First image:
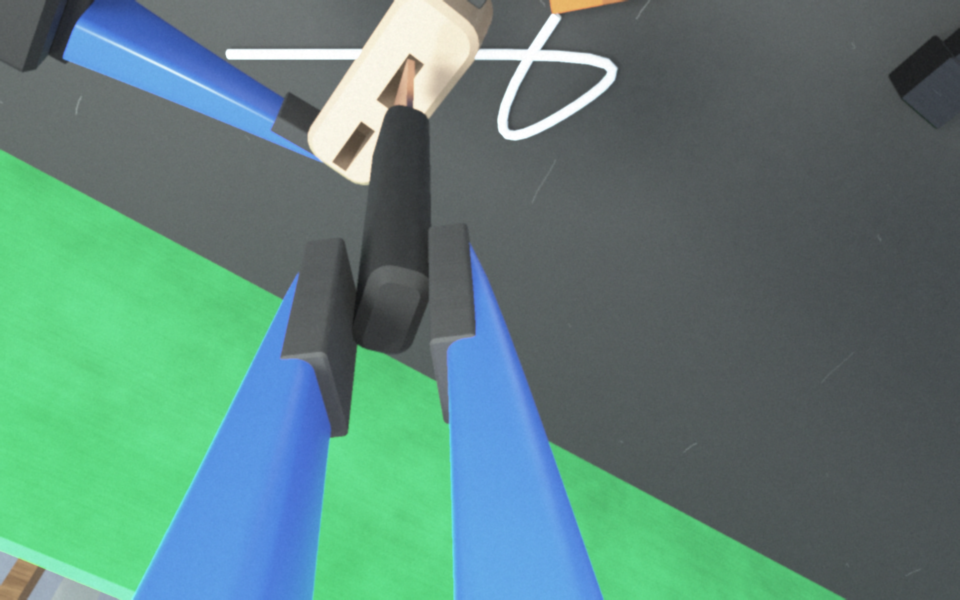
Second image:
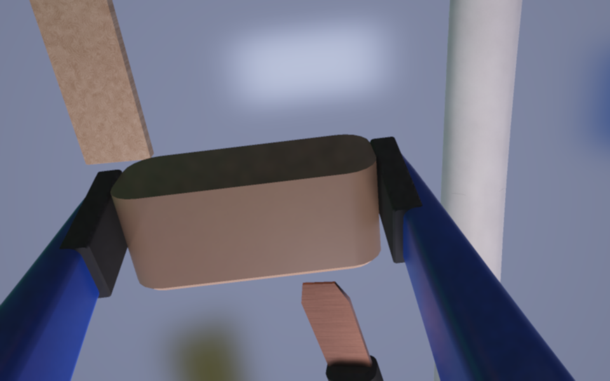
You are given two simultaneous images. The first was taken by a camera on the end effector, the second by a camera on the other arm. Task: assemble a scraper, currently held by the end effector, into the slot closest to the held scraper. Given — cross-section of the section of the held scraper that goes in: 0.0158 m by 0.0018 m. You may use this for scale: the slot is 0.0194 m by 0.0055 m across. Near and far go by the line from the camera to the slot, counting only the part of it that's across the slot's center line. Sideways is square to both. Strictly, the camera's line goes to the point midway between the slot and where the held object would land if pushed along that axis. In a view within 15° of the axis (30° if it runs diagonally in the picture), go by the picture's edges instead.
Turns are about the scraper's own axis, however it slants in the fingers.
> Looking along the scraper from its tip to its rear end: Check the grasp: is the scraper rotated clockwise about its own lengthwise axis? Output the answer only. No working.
no
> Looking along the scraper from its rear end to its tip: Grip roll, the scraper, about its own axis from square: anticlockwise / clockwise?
clockwise
